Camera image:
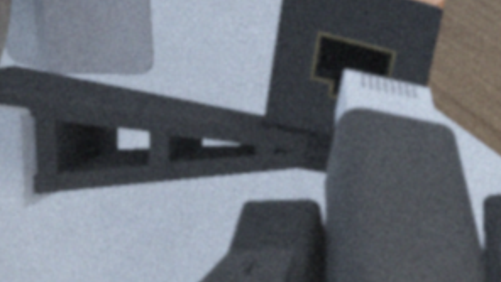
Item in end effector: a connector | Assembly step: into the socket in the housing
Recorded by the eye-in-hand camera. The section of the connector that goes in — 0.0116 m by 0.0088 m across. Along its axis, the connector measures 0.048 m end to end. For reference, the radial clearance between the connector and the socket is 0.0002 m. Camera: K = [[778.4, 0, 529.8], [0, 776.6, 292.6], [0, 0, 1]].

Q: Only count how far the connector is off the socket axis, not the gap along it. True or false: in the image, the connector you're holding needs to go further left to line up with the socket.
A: True
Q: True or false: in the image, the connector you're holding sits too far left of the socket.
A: False
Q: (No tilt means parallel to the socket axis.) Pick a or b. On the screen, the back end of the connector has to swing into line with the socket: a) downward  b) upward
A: b
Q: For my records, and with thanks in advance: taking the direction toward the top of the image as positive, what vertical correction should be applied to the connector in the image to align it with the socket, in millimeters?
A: +2 mm
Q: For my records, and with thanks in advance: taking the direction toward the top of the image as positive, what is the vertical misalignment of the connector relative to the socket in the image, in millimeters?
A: -2 mm
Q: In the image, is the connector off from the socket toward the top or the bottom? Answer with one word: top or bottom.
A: bottom
